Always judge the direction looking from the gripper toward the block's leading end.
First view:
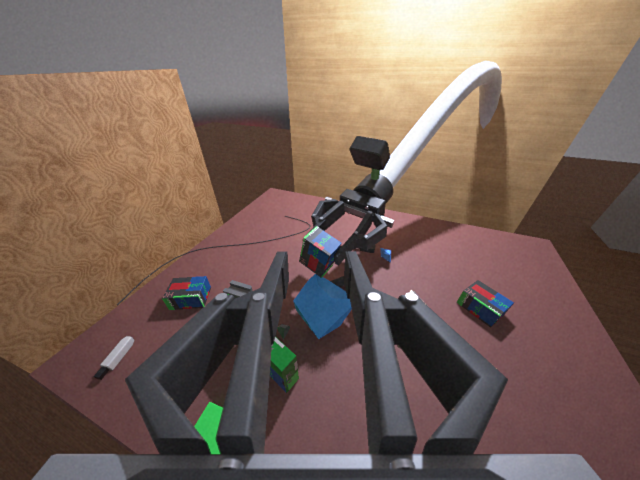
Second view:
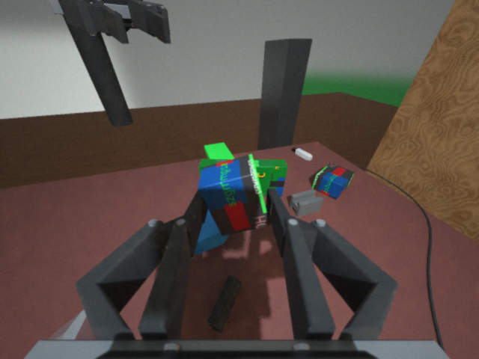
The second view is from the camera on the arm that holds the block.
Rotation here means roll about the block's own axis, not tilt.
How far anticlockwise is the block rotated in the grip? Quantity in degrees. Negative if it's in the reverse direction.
15

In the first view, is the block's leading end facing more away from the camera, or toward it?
Toward

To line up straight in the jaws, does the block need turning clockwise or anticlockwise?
Clockwise
